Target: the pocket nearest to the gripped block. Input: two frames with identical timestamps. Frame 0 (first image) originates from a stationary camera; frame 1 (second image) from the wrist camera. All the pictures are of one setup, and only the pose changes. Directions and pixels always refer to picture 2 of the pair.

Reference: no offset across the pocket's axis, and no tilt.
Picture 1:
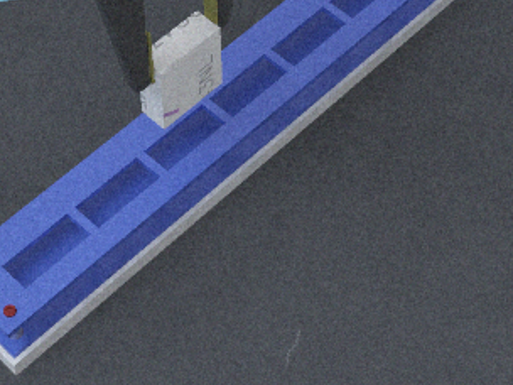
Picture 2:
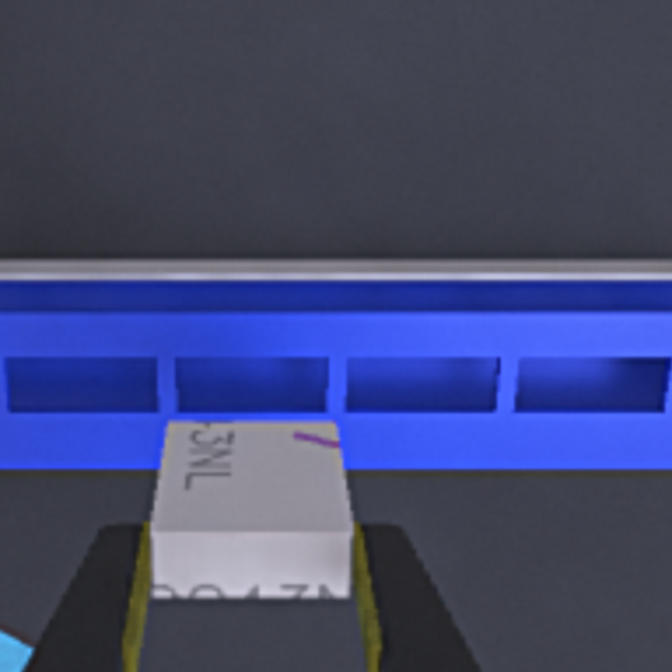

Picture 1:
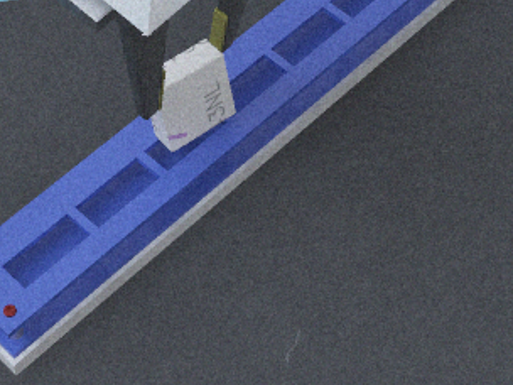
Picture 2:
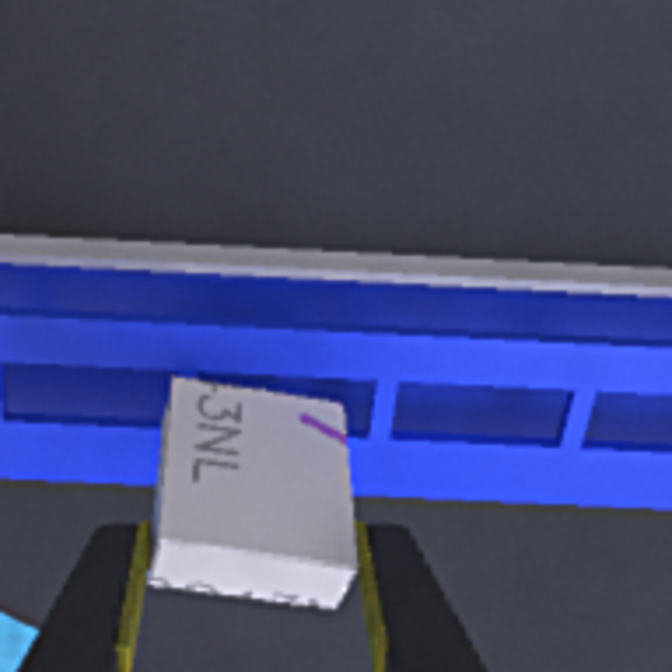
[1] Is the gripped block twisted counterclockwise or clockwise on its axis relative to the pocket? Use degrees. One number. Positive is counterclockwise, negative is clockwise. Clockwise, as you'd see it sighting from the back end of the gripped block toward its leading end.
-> -9.8
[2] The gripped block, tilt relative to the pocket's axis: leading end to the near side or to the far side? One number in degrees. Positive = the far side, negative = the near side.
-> -10.1
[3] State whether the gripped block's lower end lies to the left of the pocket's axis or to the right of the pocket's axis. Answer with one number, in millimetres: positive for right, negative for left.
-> -5.2
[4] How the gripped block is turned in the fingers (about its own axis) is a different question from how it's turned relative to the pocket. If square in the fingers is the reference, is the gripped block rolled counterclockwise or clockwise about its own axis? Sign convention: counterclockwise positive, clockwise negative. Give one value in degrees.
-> -12.8
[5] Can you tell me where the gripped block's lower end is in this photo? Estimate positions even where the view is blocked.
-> [252, 410]
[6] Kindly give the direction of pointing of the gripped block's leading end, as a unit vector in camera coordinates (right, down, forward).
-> [0.00, -0.63, 0.78]

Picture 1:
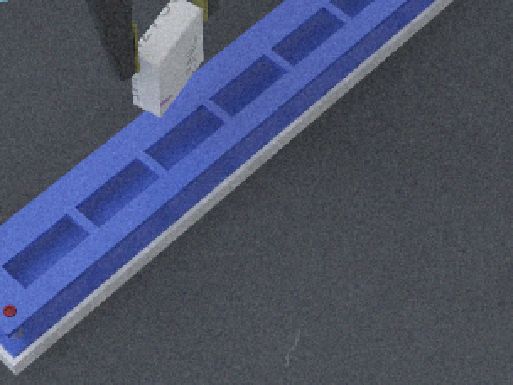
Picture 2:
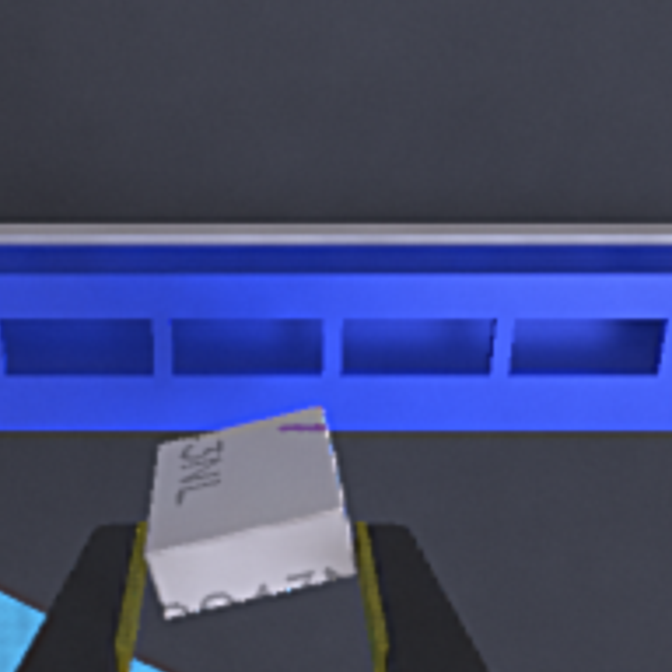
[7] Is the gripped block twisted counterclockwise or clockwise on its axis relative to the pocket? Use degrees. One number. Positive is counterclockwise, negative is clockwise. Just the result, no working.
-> +14.3
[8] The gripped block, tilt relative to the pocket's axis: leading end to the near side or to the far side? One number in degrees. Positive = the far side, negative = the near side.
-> +3.2
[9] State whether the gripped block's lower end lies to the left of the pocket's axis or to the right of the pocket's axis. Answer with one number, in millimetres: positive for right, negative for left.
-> +0.2
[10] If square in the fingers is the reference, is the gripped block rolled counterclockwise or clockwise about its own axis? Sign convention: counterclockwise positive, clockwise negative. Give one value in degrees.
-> +14.4
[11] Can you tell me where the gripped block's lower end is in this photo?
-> [248, 451]
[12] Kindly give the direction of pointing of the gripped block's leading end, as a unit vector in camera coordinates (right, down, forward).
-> [-0.03, -0.31, 0.95]
